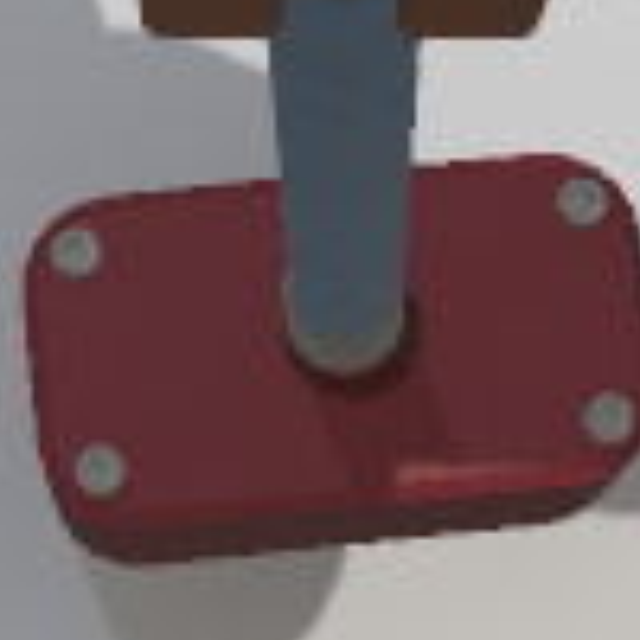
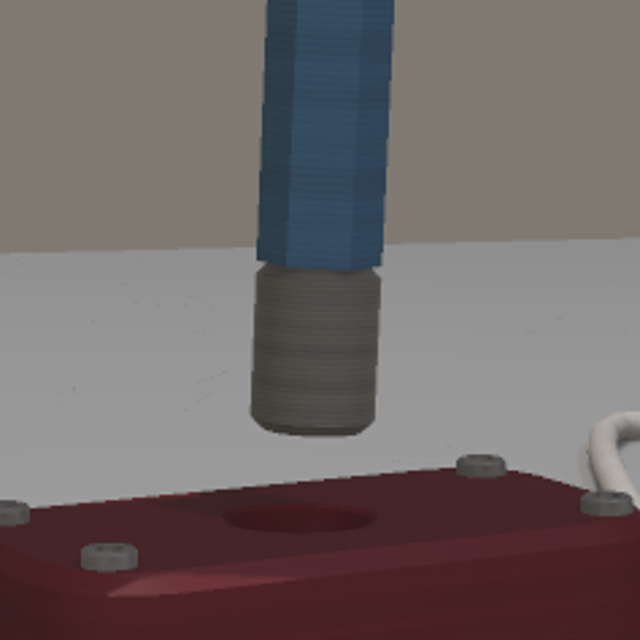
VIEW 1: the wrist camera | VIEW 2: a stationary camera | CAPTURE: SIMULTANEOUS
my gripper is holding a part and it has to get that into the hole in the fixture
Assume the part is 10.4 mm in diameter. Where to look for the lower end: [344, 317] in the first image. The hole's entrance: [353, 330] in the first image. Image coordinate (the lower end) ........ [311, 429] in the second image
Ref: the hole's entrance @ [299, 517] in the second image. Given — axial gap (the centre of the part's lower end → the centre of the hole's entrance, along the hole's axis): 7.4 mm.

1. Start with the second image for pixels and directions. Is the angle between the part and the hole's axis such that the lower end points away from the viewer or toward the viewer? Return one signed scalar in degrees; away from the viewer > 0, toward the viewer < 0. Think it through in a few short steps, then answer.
If it were straight, the part would be seen about 80° from end-on
It's seen about 81° from end-on
Its tail end leans 81 - 80 = 1° away from the viewer, so its lower end points toward the viewer
Answer: -1
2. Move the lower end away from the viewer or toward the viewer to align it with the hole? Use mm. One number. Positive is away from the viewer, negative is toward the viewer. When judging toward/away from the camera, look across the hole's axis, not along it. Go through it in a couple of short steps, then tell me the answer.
Lower end at [311, 429], hole at [299, 517]
Gap along the axis ≈ 7.4 mm
Pushed straight in, it lands at [311, 516]
Its miss has a component of 1.6 px away from the viewer
Scale that way ≈ 2.3 px/mm
Offset = 1.6 / 2.3 = 0.7 mm
Answer: -0.7
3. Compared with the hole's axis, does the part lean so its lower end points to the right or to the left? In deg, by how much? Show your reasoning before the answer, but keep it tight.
Lower end at [311, 429]
30 mm back along its center line: [327, 68]
If it were straight, that would be at [312, 68]
The difference has a component of 15.3 px to the right
At about 12.25 px/mm, that's 15.3 / 12.25 = 1.2 mm
Its tail end leans asin(1.2 / 30) = 2° that way, so its lower end points to the left
Answer: 2° left
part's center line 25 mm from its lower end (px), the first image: [343, 259]
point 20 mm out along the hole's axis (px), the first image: [364, 287]
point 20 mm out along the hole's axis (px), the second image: [299, 280]
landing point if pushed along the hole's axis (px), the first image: [340, 333]
